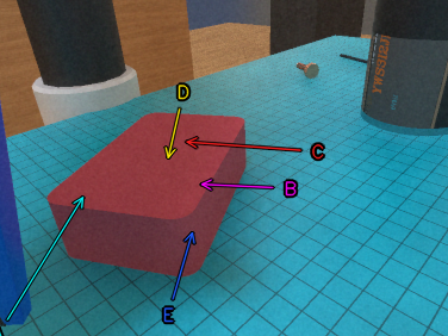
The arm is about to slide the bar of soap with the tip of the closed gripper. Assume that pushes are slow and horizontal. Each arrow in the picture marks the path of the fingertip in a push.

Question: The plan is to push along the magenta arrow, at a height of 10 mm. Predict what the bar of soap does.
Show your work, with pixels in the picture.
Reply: The push goes from [272, 187] to [201, 184].
In the picture, it goes mostly left.
The center of mass is at [166, 176]. Projected to the push's height, it's at [167, 183].
The push's line passes through the center of mass.
Pushing left, through the center of mass, slides it with almost no turn.
Answer: It slides along with almost no turn.
